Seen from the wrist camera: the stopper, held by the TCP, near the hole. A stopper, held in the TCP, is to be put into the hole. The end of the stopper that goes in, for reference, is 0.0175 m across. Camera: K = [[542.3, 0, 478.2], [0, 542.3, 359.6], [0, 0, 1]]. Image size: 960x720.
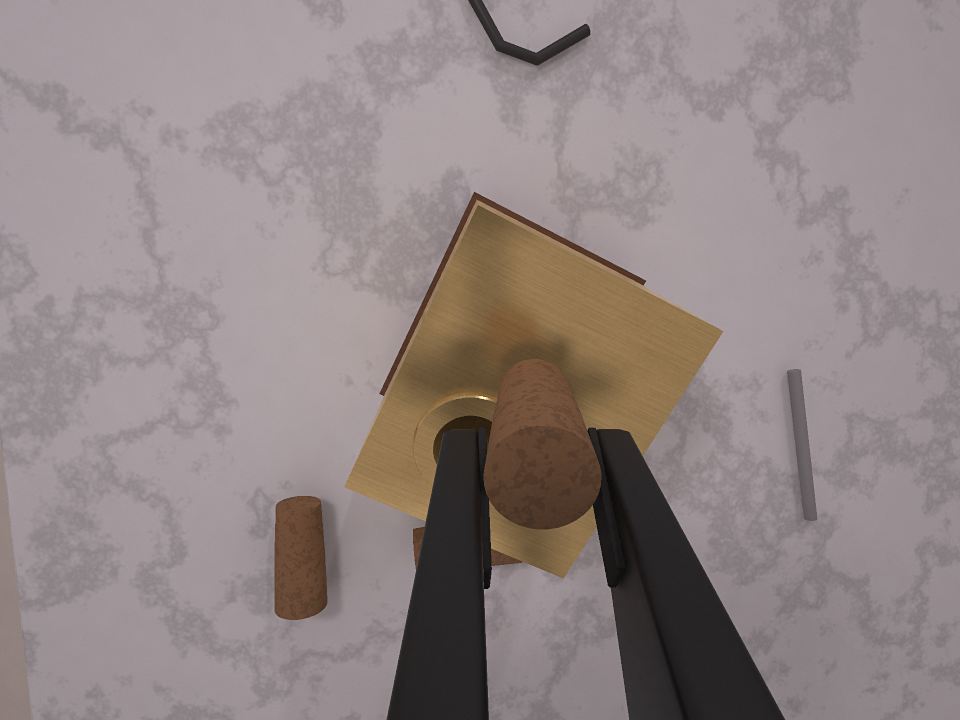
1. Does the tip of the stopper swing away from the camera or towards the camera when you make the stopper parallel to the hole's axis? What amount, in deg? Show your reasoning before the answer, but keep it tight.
If it were straight, the stopper would be seen about 22° from end-on
It's seen about 21° from end-on
Its tail end leans 22 - 21 = 1° towards the camera, so its tip points away from the camera
Answer: towards, 1°
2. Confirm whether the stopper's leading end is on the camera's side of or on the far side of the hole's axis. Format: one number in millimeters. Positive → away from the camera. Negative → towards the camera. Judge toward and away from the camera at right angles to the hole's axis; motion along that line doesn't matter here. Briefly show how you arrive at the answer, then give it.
Tip at (534, 391), hole at (470, 450)
Gap along the axis ≈ 4.6 mm
Pushed straight in, it lands at (531, 384)
Its miss has a component of 58.9 px towards the camera
Scale that way ≈ 3.86 px/mm
Offset = 58.9 / 3.86 = 15.3 mm
Answer: -15.3
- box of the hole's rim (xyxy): [433, 415, 508, 483]
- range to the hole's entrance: 13.4 cm
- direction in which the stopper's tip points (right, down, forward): [0.06, -0.31, 0.95]
